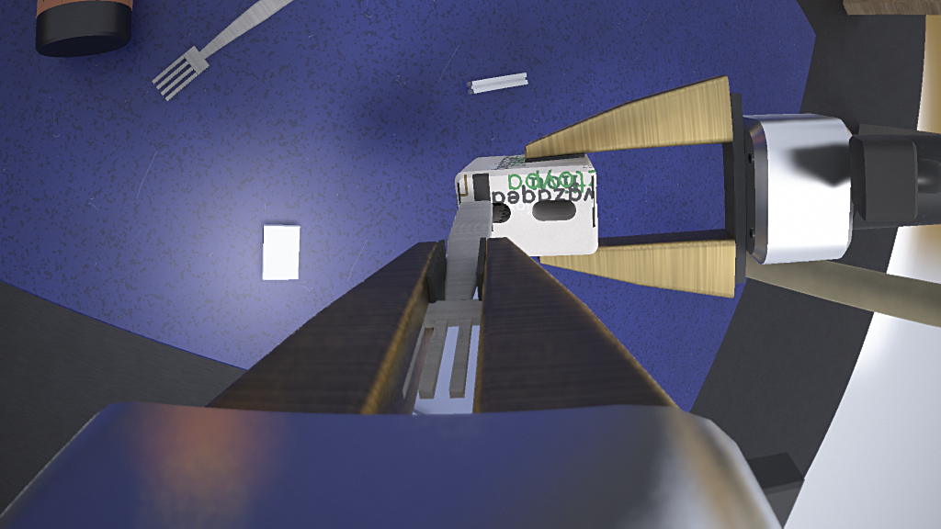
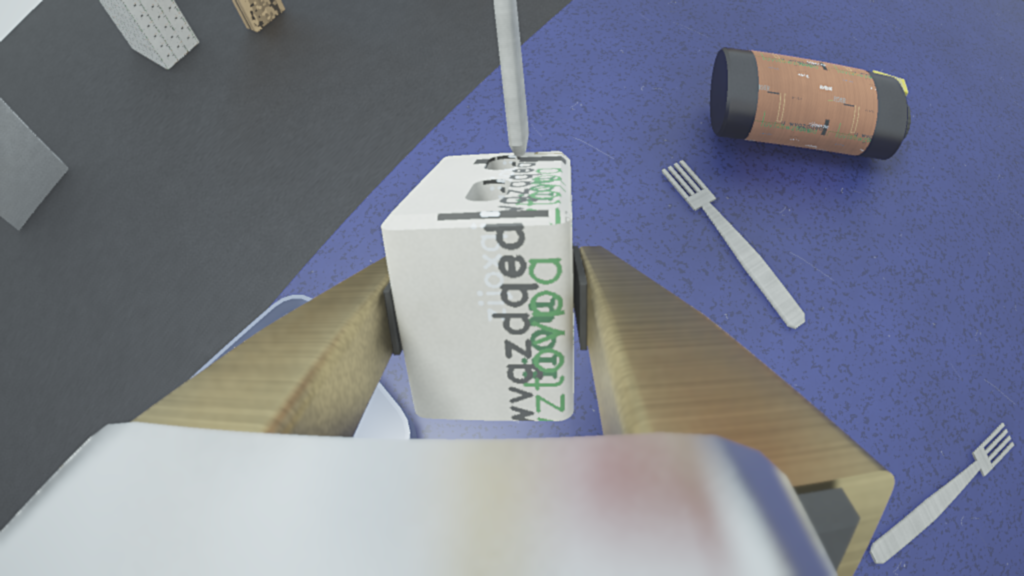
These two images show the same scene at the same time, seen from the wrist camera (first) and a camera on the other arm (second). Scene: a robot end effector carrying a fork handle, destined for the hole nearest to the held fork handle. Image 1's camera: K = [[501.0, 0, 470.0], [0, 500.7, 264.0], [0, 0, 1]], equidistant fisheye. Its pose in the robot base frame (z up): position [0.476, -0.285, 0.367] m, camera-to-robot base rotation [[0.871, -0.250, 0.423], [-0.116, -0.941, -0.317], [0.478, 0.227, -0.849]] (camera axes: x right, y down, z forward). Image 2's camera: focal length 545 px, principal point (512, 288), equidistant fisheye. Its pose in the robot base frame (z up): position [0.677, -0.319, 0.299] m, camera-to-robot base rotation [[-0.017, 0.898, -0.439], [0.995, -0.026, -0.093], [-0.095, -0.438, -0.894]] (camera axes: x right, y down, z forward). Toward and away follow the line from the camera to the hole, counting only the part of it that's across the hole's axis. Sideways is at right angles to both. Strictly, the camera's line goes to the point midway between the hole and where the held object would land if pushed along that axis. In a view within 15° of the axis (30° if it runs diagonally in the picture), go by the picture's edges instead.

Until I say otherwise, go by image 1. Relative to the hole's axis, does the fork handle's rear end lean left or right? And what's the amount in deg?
5.7° right
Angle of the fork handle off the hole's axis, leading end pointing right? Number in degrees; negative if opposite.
-5.7
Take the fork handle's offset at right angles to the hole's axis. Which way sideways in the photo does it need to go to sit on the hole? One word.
right
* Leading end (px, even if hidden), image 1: (475, 204)
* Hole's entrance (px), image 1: (489, 213)
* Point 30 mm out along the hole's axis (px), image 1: (479, 232)
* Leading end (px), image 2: (520, 151)
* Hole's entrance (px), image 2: (502, 162)
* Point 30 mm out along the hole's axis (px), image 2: (495, 54)
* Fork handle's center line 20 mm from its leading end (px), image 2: (513, 83)
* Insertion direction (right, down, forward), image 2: [0.06, 0.90, 0.43]
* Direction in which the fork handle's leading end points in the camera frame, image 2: [0.10, 0.85, 0.52]
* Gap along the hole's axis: 1.7 mm
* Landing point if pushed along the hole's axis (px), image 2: (520, 157)
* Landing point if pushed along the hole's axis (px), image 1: (476, 203)
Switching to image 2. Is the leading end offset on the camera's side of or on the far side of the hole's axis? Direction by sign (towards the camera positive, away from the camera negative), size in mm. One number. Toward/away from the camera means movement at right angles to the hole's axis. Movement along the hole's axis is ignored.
-4.6
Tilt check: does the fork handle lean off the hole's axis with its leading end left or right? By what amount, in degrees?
2.0° right
